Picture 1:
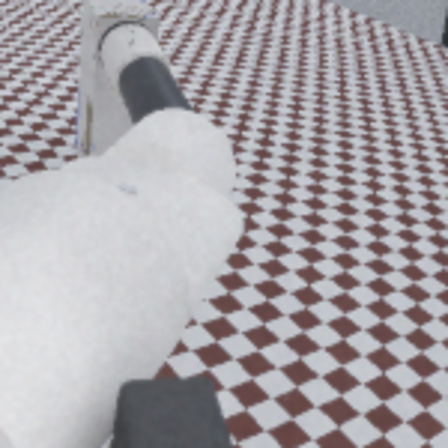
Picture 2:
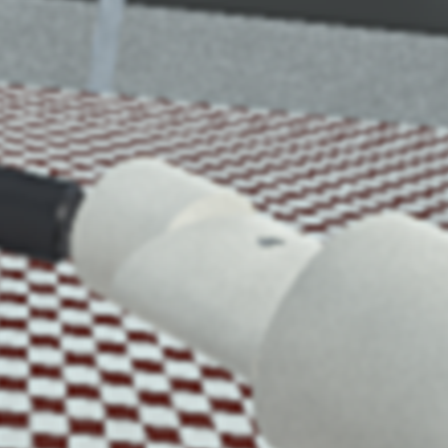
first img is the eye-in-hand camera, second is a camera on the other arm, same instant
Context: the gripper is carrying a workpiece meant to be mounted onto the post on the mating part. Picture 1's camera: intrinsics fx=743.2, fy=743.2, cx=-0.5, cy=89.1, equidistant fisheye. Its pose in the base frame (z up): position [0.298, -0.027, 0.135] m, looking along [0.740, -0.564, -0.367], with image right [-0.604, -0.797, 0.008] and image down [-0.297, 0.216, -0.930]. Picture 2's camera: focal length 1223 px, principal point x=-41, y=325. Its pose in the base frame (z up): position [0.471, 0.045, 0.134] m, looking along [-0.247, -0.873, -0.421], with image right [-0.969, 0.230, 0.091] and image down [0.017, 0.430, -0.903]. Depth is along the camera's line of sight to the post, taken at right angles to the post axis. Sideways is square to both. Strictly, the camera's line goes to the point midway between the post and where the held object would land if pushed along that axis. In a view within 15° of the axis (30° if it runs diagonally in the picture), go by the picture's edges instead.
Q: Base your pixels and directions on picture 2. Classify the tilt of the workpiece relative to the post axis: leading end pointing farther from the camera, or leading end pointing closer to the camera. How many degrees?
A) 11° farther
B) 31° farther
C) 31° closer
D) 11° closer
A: B
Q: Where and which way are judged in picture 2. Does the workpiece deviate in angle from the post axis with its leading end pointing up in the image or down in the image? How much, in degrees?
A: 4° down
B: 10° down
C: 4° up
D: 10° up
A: D
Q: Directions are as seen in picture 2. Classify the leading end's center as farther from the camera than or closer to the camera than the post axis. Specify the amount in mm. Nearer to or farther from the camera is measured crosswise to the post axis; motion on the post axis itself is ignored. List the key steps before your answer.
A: Picture 2: leading end at x=127, y=227, post at x=72, y=224
Picture 1: leading end at x=180, y=164, post at x=181, y=154
Let g be the gap along the axis, d the offset away from picture 2's camera, and s the offset downward in picture 2
s ≈ -1.8 mm
In picture 2 it looks 9.5 mm out along the axis: 0.97 g + 0.26 d = 9.5
In picture 1 it looks -1.3 mm across the axis (right is positive): 0.64 d - 0.77 s = -1.3
Solving: g = 10.9 mm, d = -4.2 mm
Final answer: closer, 4.2 mm
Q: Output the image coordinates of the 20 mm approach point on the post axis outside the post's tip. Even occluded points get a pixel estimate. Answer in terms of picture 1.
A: x=202, y=196
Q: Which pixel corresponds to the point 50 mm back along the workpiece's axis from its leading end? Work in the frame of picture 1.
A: x=78, y=278
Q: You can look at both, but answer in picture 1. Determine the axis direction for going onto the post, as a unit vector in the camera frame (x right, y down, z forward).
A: [-0.01, -0.37, 0.93]
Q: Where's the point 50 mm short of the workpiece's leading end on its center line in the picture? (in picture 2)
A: x=348, y=339
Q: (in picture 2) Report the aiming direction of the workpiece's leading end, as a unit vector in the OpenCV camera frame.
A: [-0.56, -0.39, 0.73]
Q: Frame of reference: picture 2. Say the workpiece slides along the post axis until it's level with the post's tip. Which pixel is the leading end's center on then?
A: x=69, y=213
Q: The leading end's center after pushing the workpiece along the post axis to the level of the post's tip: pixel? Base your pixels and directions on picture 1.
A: x=169, y=142
